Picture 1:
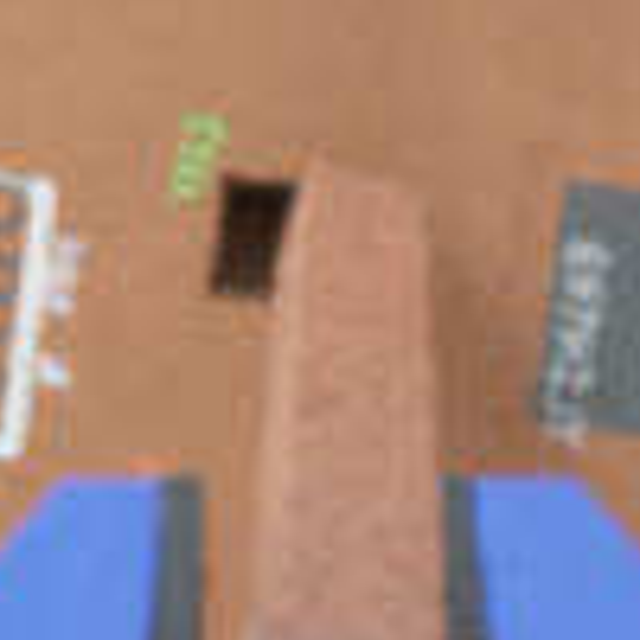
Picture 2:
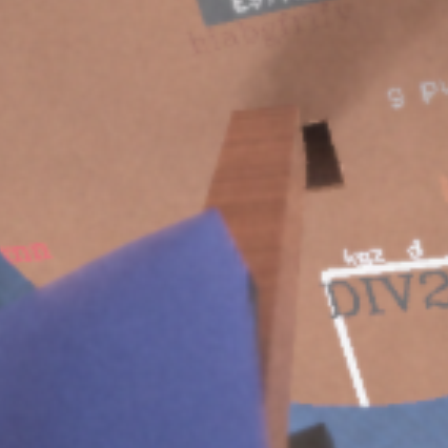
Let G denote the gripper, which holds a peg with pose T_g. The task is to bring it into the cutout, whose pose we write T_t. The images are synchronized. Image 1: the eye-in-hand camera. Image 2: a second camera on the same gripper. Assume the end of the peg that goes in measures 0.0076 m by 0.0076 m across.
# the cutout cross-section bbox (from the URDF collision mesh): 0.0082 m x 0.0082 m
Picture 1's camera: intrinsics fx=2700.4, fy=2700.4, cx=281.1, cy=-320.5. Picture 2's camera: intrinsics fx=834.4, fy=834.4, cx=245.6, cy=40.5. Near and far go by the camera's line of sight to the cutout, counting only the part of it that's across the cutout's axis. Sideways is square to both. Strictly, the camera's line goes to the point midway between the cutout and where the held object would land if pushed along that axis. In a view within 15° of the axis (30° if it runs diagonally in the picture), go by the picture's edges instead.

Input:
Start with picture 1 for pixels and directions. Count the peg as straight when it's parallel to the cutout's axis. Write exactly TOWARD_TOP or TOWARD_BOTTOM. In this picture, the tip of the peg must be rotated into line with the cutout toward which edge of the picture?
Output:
TOWARD_BOTTOM

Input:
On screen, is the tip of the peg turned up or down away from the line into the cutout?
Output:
up

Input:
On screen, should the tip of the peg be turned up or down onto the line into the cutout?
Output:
down

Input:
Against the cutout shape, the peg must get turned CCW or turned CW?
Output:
CCW

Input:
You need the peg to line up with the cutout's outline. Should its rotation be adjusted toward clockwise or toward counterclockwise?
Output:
It should be adjusted toward counterclockwise.

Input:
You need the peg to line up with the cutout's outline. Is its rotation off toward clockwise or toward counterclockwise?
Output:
It's off toward clockwise.

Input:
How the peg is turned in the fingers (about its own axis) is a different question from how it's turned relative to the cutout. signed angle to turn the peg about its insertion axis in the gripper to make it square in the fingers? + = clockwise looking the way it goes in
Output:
-15°

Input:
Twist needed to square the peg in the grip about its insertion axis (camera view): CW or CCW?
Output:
CCW

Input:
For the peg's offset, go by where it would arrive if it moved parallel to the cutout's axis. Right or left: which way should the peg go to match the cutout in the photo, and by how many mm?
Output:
Left, 5 mm

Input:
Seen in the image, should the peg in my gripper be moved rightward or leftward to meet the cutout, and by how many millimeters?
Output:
Leftward, 5 mm

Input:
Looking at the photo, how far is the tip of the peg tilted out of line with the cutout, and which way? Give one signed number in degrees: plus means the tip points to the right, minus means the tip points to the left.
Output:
3°

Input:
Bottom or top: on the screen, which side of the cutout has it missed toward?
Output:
top

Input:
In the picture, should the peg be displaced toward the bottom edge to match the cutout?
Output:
Yes

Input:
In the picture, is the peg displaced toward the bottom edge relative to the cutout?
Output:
No
